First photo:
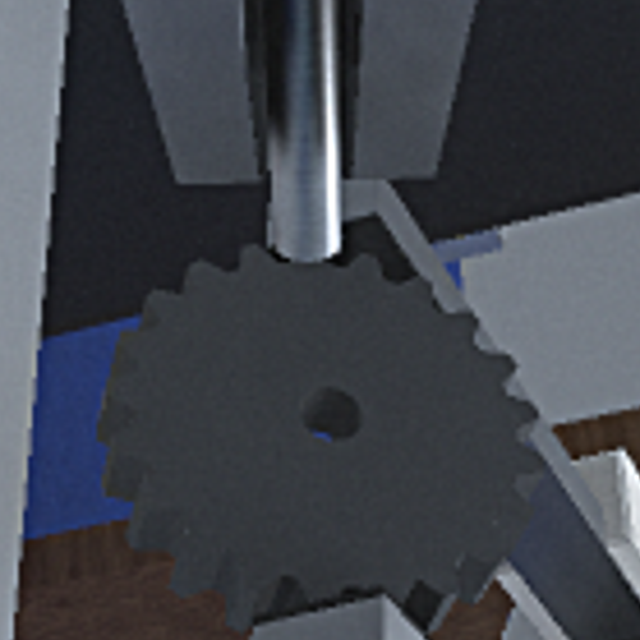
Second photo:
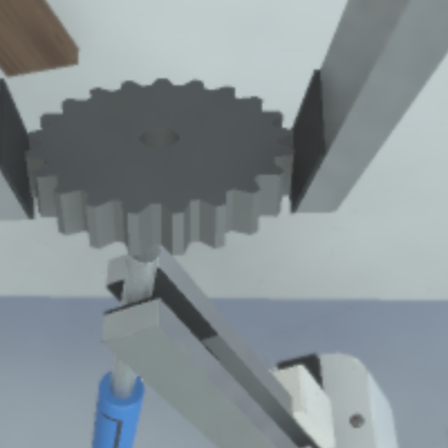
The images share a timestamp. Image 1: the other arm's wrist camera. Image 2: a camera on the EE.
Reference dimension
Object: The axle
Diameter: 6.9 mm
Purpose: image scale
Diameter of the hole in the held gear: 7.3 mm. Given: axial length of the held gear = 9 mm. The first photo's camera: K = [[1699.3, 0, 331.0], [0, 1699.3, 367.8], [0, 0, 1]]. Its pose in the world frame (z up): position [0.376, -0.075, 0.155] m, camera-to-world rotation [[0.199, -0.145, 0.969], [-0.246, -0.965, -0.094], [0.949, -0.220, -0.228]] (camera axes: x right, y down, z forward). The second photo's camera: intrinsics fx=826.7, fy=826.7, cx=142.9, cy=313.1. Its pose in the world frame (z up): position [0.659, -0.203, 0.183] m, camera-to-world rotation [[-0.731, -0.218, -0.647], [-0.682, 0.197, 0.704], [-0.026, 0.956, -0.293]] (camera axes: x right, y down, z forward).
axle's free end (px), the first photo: x=307, y=239
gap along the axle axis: 25 mm
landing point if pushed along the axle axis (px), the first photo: x=327, y=242
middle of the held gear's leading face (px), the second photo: x=160, y=177

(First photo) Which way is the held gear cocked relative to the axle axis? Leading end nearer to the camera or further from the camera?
nearer
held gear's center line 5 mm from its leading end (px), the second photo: x=159, y=155
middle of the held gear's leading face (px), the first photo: x=330, y=413

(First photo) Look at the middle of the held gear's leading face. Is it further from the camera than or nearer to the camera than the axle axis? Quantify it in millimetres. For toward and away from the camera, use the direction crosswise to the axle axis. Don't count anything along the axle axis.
1 mm nearer

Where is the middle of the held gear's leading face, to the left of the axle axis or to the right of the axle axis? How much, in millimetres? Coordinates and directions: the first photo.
2 mm right

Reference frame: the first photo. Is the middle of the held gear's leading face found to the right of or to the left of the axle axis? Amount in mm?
2 mm right
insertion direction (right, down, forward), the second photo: [-0.10, 0.57, 0.82]

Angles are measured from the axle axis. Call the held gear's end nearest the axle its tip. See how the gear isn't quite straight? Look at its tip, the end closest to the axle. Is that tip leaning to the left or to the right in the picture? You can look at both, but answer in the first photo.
Right

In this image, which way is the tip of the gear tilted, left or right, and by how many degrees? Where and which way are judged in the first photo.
Right, 14 degrees
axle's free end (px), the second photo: x=144, y=250
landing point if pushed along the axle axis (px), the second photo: x=146, y=257
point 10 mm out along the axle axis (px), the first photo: x=310, y=312
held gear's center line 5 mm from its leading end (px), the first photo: x=320, y=438
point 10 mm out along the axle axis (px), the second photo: x=149, y=220
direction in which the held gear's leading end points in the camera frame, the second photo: [0.03, 0.75, 0.66]

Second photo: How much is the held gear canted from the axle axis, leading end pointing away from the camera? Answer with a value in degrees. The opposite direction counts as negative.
-13

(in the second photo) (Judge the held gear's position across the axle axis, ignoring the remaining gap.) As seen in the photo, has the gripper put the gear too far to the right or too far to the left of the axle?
It has put it too far to the right.

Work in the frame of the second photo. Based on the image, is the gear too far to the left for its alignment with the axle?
No

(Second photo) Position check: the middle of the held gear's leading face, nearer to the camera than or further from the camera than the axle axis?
nearer
